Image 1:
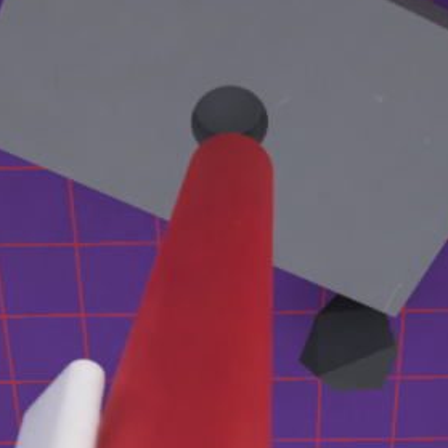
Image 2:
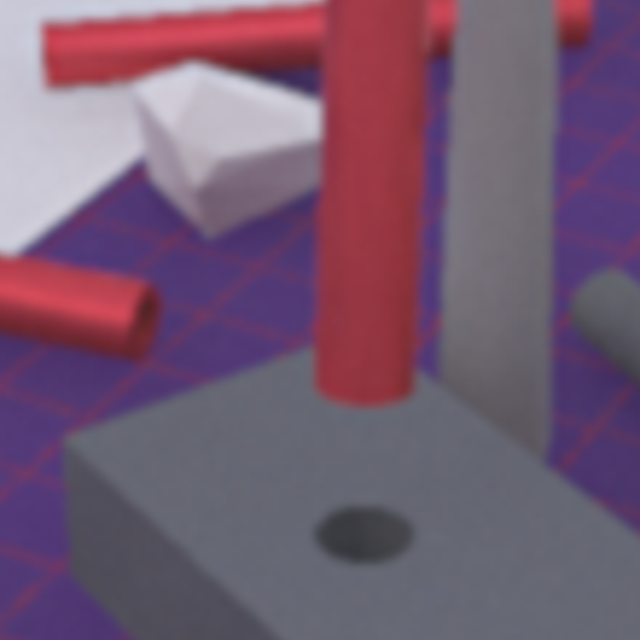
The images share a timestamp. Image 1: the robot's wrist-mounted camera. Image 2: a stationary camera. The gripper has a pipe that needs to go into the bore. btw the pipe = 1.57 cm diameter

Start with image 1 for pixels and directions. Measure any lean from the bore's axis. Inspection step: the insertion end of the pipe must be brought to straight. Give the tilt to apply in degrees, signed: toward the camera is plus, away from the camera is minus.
8.4°
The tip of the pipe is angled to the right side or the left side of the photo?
It is angled to the right side.
